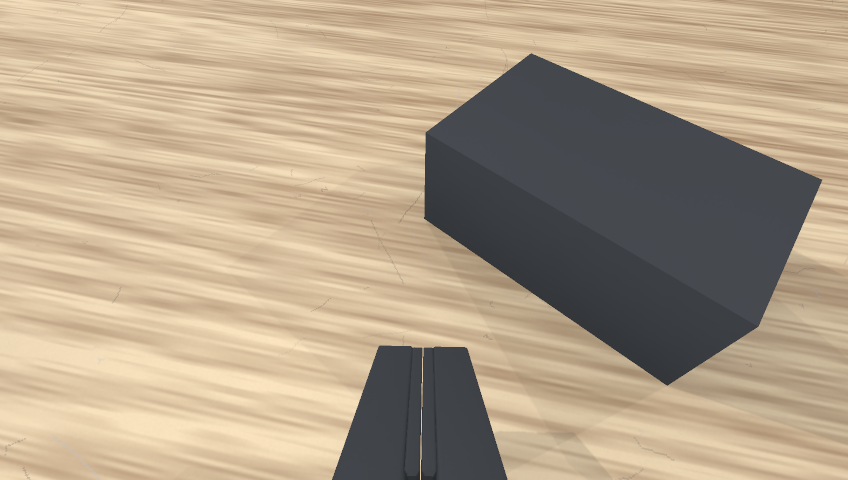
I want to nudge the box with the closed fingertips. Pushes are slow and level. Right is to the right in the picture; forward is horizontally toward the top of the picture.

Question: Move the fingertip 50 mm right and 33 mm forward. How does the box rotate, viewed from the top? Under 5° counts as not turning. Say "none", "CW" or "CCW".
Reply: CCW
